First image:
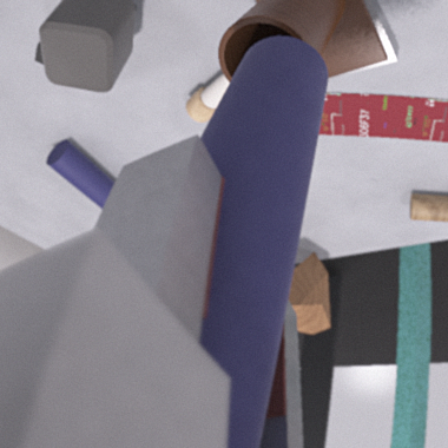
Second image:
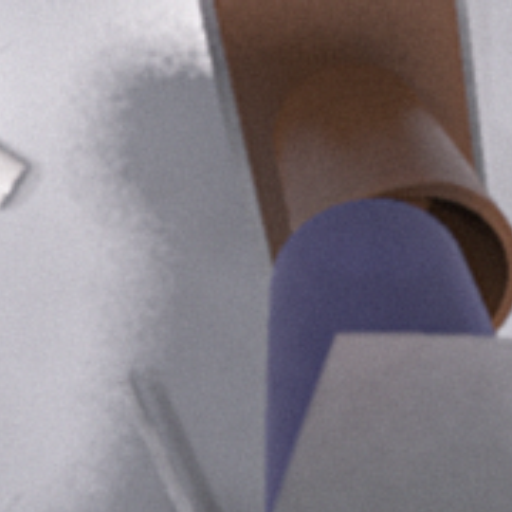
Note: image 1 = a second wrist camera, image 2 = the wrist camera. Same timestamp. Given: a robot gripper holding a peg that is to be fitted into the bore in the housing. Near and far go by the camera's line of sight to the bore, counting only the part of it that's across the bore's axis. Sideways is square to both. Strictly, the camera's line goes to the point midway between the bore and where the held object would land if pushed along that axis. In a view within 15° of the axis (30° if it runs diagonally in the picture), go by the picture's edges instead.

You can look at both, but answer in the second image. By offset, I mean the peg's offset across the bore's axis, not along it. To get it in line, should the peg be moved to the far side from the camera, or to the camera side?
To the far side from the camera, 5.2 mm.
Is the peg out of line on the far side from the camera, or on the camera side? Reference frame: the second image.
On the camera side, 5.2 mm.
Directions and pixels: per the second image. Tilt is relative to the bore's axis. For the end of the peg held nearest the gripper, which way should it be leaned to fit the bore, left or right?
right
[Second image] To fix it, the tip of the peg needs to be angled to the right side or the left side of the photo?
It needs to be angled to the left side.
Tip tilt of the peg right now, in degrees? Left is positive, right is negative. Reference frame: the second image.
-3°
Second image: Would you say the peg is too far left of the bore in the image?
Yes
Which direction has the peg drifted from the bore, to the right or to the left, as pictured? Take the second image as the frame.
It has drifted to the left.
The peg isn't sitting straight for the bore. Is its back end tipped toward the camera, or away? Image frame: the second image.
Toward
